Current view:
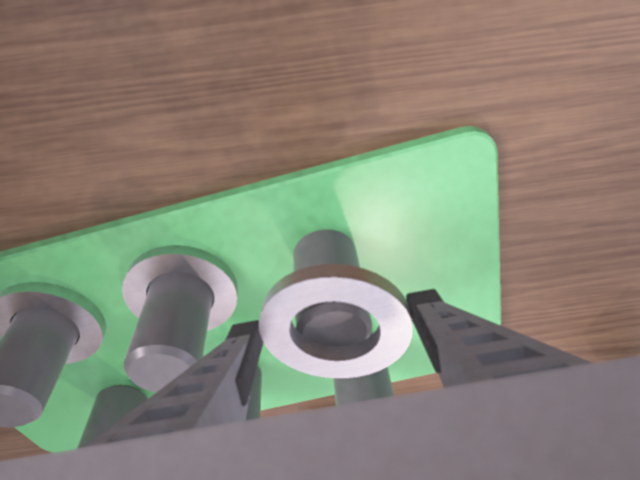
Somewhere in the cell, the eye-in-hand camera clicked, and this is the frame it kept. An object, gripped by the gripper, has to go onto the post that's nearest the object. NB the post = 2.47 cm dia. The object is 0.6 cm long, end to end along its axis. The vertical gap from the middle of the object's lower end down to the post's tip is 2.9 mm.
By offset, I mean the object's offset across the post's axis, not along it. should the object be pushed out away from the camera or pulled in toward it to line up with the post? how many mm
pushed out away from the camera, 11 mm

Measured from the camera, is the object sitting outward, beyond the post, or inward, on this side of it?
Inward

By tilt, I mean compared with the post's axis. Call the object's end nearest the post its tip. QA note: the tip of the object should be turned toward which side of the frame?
Left

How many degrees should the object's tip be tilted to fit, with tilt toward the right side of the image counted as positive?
-7.3°
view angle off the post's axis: 50.0°
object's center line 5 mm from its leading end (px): (334,331)
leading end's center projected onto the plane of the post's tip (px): (334,310)
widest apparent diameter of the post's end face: 65 px
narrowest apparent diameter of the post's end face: 43 px
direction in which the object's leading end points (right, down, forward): [0.06, -0.61, 0.79]
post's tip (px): (334,334)
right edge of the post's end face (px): (367,330)
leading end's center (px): (335,318)
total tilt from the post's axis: 7.3°
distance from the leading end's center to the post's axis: 11 mm
